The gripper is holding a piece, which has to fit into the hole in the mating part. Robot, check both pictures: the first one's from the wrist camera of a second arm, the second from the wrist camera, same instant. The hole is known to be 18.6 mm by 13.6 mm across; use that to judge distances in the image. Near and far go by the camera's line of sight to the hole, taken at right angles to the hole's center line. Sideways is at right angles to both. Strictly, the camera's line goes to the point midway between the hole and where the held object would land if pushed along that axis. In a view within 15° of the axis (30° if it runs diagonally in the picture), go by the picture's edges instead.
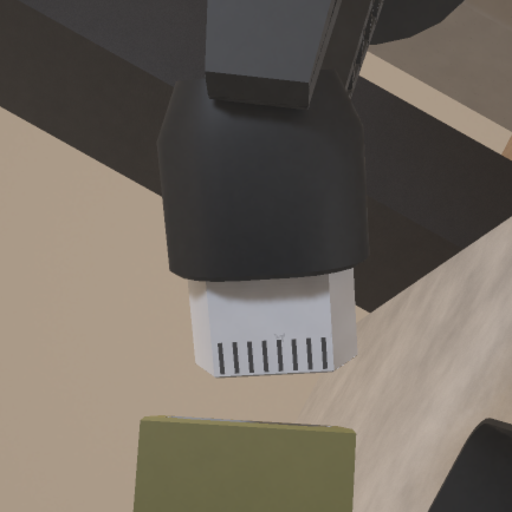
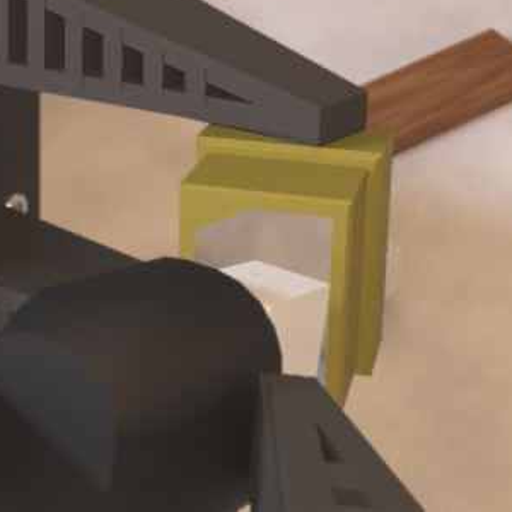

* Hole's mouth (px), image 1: (249, 421)
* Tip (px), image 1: (276, 357)
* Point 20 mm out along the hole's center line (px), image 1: (259, 246)
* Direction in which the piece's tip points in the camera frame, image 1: [0.07, 0.97, 0.23]
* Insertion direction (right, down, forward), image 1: [-0.06, 0.99, -0.11]
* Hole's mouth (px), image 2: (260, 299)
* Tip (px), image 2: (255, 357)
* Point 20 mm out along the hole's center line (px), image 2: (212, 387)
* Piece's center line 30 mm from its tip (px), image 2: (46, 443)
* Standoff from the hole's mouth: 7.4 mm
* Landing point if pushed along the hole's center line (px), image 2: (270, 326)
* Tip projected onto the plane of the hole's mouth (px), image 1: (272, 422)
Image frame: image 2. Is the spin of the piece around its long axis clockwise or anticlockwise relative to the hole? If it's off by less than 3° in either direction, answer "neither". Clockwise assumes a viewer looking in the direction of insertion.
Clockwise
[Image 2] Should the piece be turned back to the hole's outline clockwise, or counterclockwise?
counterclockwise
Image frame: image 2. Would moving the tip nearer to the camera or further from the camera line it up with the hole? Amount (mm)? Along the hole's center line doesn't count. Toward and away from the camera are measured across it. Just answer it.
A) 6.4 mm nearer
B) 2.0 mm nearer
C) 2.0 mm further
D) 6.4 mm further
B
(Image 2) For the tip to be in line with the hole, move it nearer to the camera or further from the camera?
Nearer
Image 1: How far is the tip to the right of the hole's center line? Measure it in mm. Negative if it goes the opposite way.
2.7
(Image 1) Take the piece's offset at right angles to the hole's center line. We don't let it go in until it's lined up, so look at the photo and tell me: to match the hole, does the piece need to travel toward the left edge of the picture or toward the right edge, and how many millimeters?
Toward the left edge, 2.7 mm
